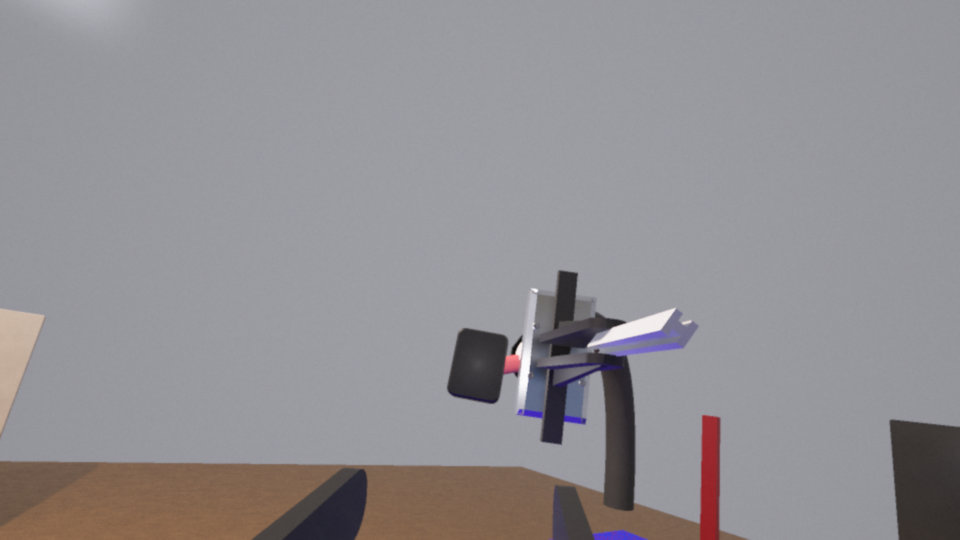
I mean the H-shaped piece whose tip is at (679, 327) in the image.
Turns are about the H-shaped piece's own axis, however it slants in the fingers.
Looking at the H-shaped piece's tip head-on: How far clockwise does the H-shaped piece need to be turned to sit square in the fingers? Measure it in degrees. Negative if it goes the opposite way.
-31

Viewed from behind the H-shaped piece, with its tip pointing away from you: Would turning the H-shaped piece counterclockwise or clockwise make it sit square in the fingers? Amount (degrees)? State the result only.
clockwise, 31°
